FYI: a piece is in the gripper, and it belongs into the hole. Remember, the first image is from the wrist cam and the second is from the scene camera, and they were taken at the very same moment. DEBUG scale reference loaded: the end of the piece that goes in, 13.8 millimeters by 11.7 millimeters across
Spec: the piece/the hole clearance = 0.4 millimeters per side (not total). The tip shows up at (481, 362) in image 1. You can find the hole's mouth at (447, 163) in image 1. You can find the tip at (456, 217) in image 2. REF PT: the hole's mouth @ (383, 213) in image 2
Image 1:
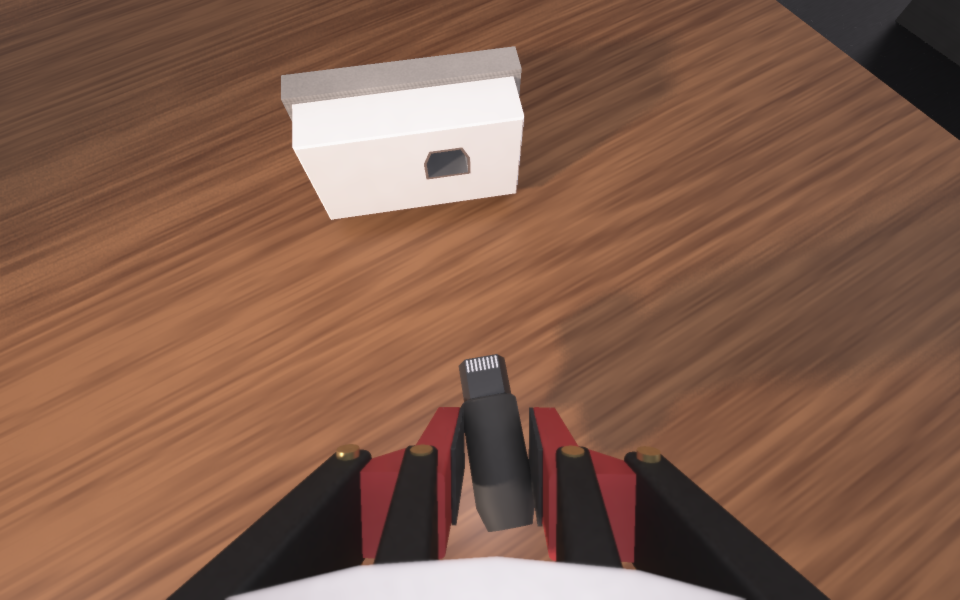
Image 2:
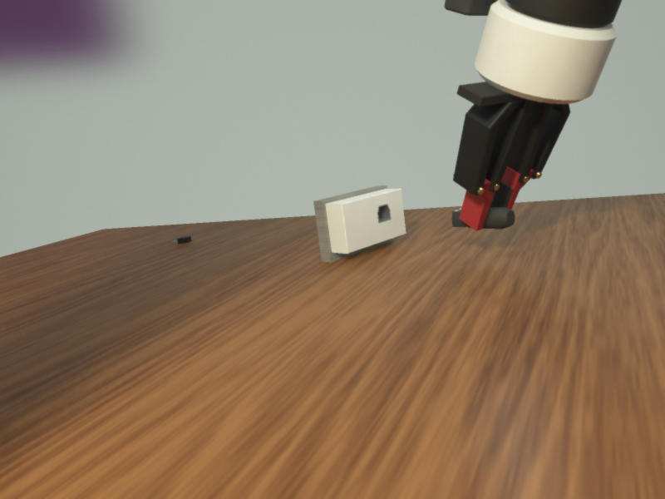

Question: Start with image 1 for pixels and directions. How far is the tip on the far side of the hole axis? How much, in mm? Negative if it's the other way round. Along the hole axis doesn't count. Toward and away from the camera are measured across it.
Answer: 2
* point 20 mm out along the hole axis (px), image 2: (402, 213)
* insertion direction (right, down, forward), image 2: [-0.69, -0.06, 0.72]

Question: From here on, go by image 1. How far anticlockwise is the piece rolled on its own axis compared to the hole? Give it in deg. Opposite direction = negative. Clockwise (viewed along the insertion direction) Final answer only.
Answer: 2
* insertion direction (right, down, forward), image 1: [-0.16, -0.90, 0.40]
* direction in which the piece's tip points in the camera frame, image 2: [-0.69, -0.06, 0.72]
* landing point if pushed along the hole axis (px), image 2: (384, 215)
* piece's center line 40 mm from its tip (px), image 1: (506, 506)
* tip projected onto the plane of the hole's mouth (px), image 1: (447, 167)
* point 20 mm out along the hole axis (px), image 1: (455, 209)
